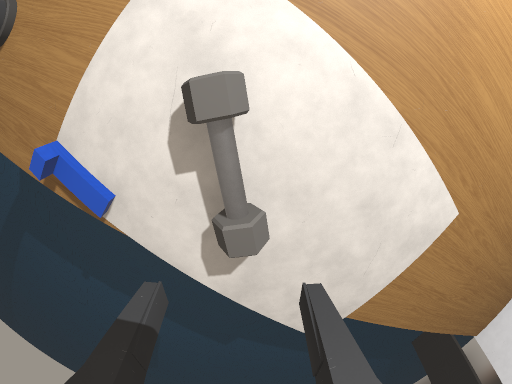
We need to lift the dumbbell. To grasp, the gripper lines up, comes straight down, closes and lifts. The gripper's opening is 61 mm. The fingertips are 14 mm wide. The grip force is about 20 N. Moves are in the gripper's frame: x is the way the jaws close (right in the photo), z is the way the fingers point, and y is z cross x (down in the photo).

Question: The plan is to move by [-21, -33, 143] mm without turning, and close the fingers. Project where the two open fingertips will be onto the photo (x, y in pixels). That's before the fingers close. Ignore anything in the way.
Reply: [187, 148] and [251, 146]

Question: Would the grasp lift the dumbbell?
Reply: No.
